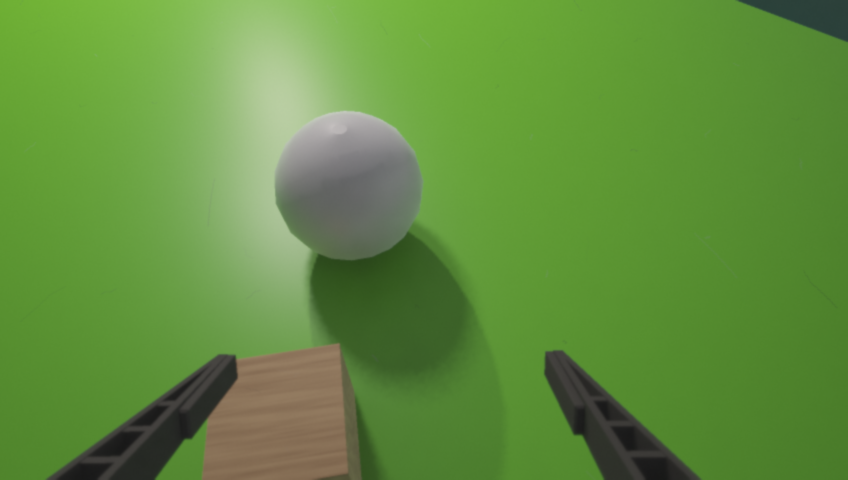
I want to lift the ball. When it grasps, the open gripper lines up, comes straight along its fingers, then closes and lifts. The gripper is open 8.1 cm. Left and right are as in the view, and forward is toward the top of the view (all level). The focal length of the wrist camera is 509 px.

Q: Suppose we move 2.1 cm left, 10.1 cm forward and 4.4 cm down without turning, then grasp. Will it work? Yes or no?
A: Yes

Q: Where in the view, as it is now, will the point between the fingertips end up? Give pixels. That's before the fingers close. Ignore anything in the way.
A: (358, 196)

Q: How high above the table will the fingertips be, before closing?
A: 3.7 cm

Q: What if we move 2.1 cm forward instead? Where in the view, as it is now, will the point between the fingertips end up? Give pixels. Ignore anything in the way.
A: (393, 295)

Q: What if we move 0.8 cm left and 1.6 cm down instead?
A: (366, 387)
